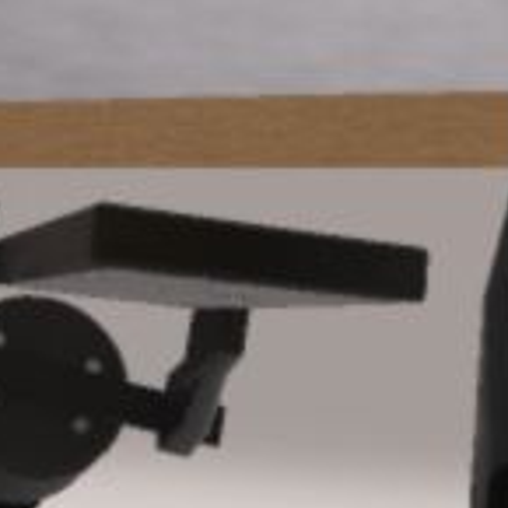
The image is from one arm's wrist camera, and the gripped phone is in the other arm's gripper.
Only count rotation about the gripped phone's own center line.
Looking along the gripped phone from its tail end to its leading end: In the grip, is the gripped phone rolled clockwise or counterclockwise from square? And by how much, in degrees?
clockwise, 9°
